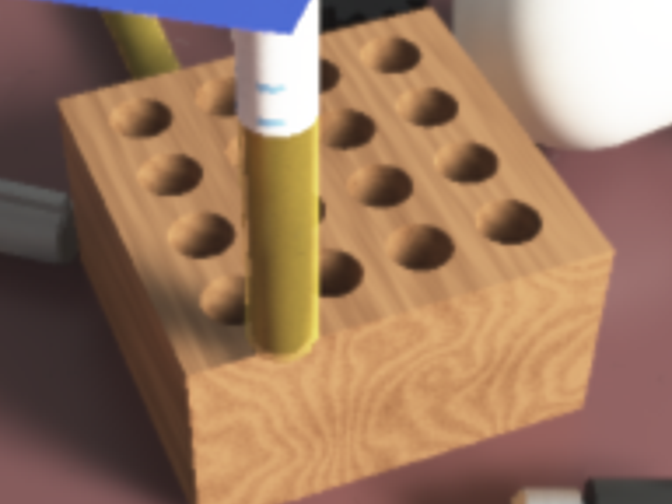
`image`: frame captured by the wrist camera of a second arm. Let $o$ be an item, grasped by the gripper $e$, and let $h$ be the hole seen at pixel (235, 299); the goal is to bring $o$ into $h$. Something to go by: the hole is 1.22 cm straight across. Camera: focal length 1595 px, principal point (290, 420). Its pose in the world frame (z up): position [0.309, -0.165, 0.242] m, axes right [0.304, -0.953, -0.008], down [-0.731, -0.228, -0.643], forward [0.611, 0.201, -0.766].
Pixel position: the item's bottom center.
(282, 339)
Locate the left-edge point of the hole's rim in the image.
(200, 301)
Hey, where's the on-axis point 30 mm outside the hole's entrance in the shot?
(229, 168)
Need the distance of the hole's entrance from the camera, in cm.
27.8 cm
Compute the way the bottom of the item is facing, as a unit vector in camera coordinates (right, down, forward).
[0.01, 0.67, 0.74]
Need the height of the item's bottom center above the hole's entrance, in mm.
4.4
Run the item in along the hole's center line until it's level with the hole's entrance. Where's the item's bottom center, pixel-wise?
(282, 357)
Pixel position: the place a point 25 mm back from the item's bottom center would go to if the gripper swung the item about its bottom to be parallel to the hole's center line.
(280, 229)
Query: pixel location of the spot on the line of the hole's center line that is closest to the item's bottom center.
(234, 282)
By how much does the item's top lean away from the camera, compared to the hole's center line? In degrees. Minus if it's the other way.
1.9
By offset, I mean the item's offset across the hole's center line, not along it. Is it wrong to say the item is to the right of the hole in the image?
No
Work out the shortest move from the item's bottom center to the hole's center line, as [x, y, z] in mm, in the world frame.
[10.5, 11.9, 0.0]
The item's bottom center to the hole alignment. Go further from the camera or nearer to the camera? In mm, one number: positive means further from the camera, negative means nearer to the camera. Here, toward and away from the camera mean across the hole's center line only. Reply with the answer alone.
13.9
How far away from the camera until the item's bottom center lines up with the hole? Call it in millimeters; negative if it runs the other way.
13.9
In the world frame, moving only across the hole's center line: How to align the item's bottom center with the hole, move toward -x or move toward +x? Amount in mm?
10.5 mm +x
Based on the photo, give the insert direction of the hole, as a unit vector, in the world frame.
[0.00, 0.00, -1.00]
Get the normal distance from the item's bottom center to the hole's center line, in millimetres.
15.8
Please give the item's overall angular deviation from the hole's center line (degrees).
2.0
